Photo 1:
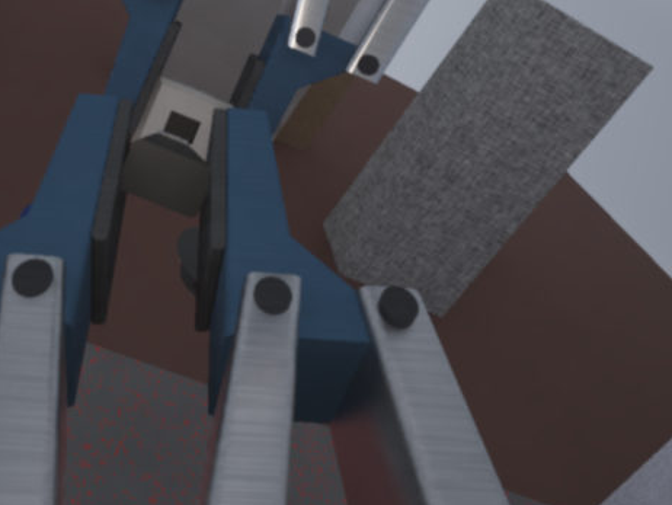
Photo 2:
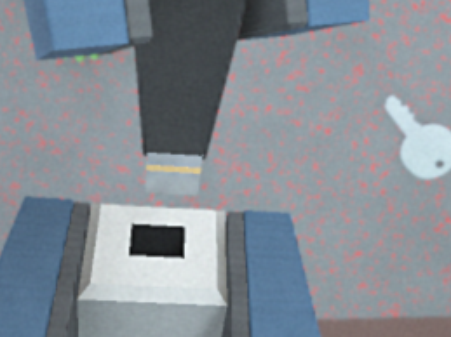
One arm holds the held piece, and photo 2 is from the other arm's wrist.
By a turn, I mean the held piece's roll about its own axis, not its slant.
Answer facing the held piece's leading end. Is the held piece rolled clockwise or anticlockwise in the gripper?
Anticlockwise
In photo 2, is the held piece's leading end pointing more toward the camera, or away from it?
Away
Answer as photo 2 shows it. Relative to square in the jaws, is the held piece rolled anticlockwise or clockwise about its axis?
Clockwise
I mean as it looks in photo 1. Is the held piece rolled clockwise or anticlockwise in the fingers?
Clockwise
